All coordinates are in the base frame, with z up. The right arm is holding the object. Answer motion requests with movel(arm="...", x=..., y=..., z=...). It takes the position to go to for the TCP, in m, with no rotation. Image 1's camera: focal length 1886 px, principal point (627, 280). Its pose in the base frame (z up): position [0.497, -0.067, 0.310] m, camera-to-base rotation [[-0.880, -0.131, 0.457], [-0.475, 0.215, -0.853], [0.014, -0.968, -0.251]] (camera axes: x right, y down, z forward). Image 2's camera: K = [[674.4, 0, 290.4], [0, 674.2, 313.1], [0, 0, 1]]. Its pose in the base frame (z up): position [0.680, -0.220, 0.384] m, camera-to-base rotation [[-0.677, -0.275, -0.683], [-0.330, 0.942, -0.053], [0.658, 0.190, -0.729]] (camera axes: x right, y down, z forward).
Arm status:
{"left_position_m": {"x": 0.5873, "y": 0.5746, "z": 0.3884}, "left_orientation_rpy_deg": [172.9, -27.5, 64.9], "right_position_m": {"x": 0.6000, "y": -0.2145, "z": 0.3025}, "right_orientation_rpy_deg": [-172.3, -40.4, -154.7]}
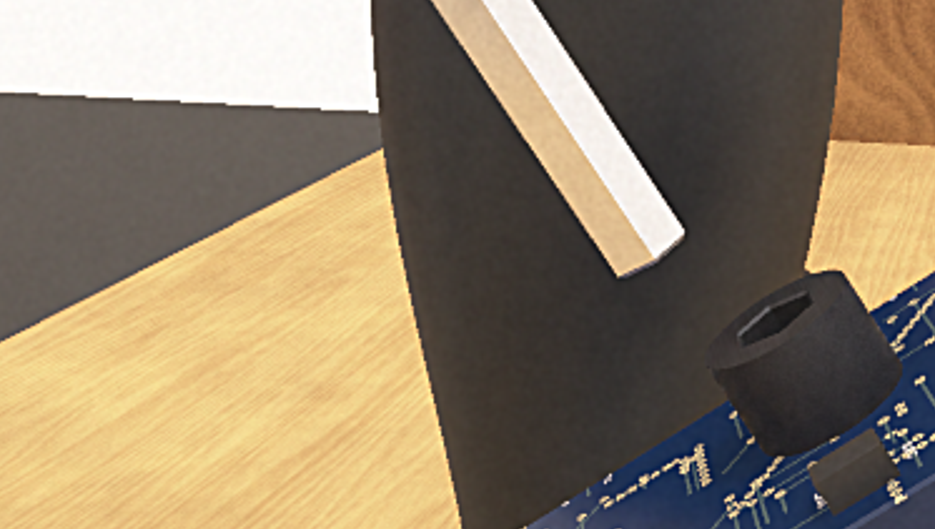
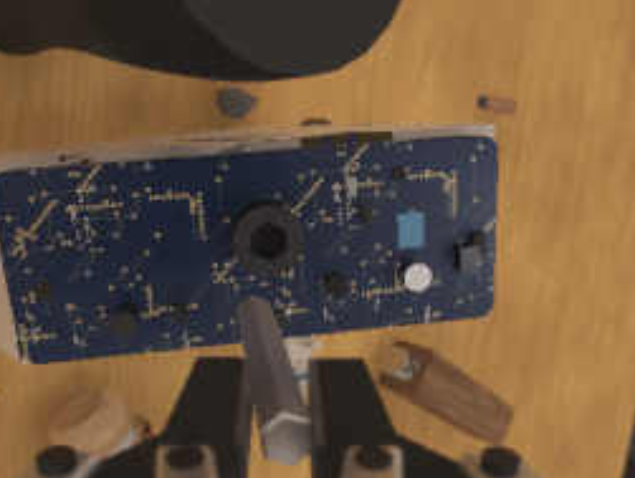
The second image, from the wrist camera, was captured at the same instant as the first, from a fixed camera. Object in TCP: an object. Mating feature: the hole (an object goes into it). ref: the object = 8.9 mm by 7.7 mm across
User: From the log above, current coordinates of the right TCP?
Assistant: {"x": 0.6000, "y": -0.2145, "z": 0.3025}
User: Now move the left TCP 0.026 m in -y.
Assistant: movel(arm="left", x=0.5873, y=0.5486, z=0.3884)
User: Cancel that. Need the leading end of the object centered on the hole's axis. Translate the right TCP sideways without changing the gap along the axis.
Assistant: movel(arm="right", x=0.6023, y=-0.2280, z=0.3058)
